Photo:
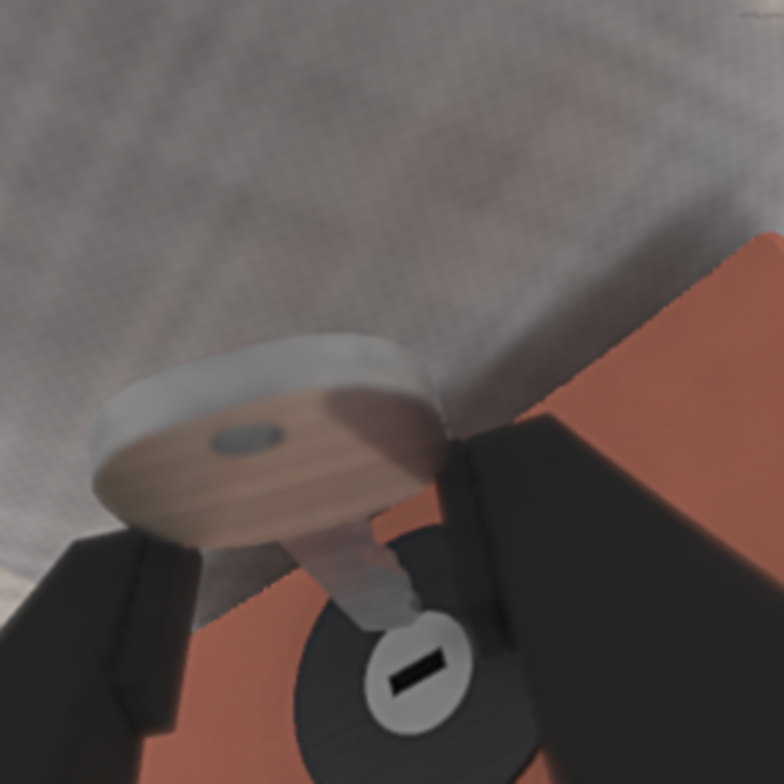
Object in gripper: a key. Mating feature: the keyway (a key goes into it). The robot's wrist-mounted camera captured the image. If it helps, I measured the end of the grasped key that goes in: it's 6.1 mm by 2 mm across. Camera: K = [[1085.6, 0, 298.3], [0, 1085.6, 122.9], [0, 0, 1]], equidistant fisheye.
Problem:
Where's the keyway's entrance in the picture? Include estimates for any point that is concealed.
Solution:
(417, 672)
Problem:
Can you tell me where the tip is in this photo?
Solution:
(399, 618)
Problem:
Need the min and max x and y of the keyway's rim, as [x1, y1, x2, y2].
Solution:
[387, 645, 448, 698]
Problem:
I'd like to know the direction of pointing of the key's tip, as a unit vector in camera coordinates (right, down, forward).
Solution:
[0.25, 0.62, 0.75]
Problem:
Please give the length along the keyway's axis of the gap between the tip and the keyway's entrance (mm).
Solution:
4.4
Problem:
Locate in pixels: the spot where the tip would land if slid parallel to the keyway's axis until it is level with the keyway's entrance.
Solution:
(427, 630)
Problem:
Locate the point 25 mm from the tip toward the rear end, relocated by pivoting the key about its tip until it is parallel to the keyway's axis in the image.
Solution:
(201, 522)
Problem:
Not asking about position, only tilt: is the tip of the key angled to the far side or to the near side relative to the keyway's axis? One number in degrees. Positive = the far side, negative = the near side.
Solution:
28
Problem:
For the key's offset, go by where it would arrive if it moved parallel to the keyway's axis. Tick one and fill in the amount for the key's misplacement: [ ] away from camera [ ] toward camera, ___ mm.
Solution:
Away from camera, 1.0 mm
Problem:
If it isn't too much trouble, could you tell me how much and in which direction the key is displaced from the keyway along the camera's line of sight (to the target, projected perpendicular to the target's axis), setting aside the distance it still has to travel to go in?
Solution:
1.0 mm away from the camera
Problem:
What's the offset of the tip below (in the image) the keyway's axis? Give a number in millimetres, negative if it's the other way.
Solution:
-4.0
